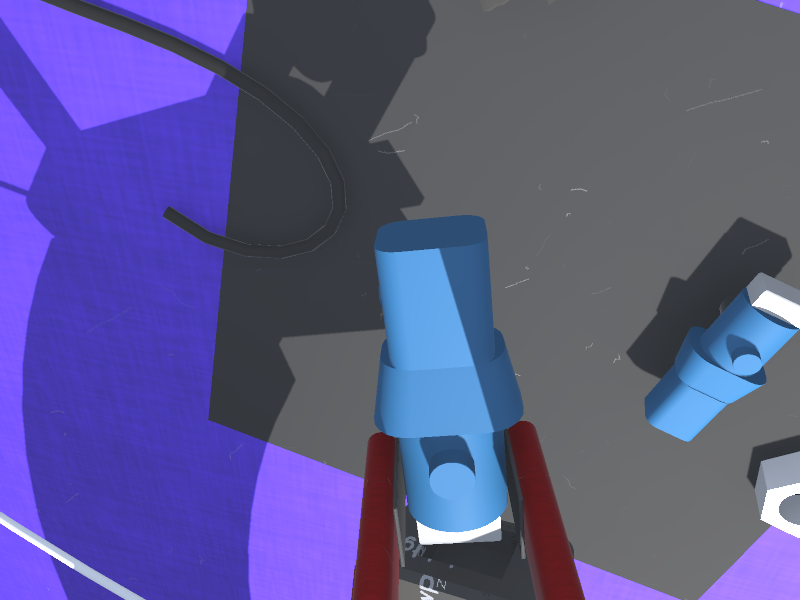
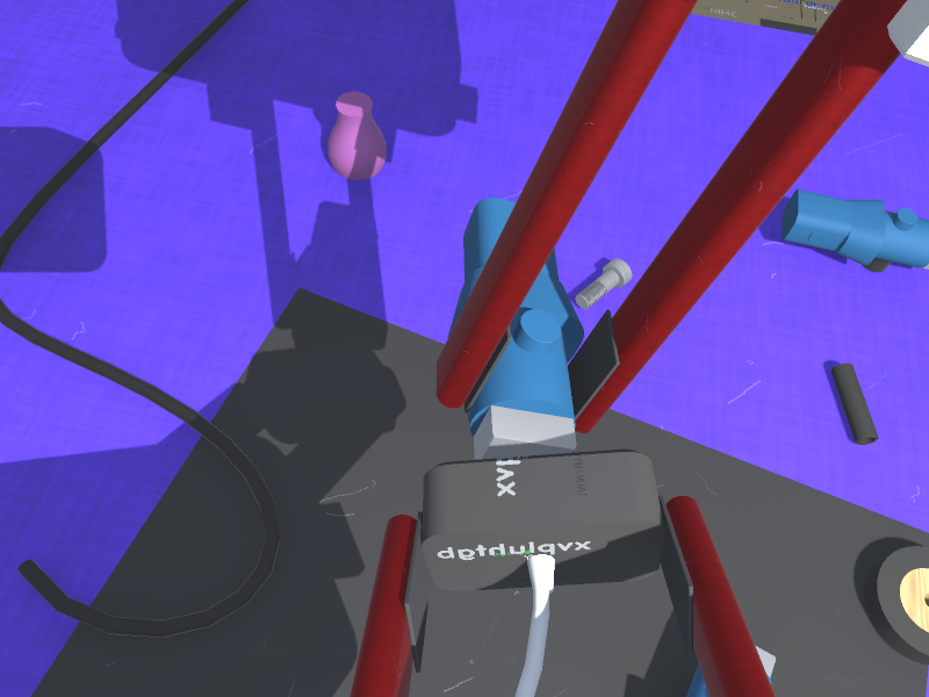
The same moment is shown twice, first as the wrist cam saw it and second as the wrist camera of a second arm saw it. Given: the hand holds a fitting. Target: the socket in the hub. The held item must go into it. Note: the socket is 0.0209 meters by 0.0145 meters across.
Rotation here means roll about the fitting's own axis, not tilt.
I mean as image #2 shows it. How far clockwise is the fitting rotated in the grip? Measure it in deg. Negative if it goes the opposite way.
-2
